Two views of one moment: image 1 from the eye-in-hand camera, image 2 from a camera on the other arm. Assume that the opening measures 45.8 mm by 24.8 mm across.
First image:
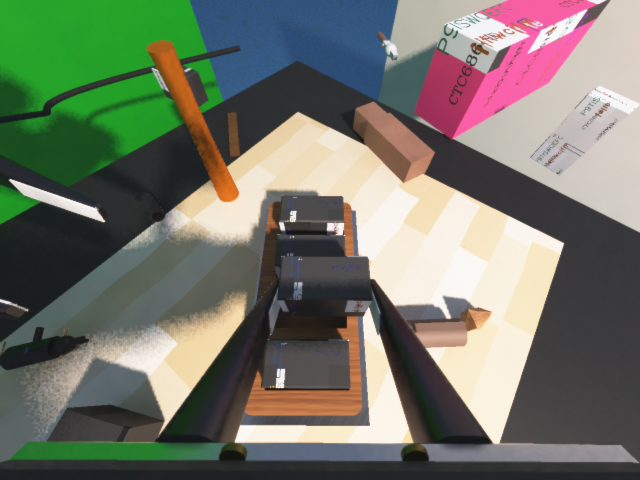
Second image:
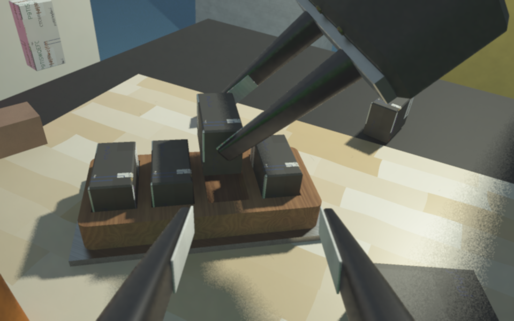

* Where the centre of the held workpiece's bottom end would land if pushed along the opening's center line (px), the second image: [217, 168]
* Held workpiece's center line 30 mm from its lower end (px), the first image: [324, 278]
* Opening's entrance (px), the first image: [309, 307]
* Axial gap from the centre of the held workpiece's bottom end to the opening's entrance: 12.1 mm
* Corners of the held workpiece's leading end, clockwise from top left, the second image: [198, 136], [229, 134], [239, 173], [204, 175]
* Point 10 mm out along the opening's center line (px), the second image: [224, 164]
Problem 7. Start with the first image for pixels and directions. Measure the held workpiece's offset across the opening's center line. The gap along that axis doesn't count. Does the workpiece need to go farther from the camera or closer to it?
Closer to the camera, by 2.5 mm.
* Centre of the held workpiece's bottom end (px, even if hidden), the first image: [324, 297]
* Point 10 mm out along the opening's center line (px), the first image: [309, 303]
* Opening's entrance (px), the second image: [224, 177]
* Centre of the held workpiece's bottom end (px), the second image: [218, 153]
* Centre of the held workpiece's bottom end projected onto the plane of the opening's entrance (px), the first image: [324, 303]
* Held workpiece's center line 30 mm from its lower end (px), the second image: [218, 113]
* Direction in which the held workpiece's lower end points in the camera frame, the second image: [-0.08, 0.79, 0.61]
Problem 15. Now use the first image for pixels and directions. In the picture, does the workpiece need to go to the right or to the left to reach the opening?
It needs to go to the left.
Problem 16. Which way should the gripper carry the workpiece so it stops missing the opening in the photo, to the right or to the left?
It should carry it to the left.
